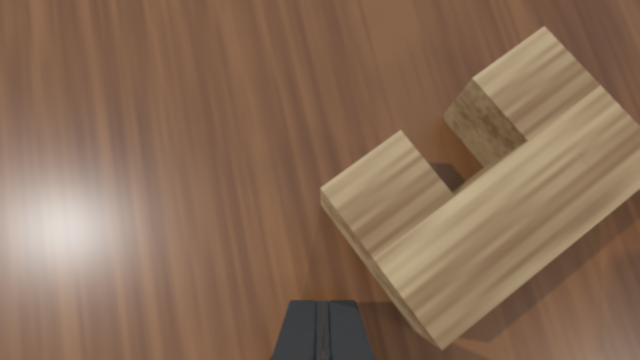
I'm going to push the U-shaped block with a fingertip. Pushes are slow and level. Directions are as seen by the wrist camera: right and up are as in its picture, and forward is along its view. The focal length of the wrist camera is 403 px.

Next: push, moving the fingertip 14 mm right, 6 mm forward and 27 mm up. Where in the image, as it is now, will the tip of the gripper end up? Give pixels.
[369, 230]

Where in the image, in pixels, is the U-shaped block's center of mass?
[481, 191]

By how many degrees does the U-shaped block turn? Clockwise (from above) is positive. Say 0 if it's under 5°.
12

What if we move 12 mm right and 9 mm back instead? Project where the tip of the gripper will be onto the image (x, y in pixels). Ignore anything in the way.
[366, 337]
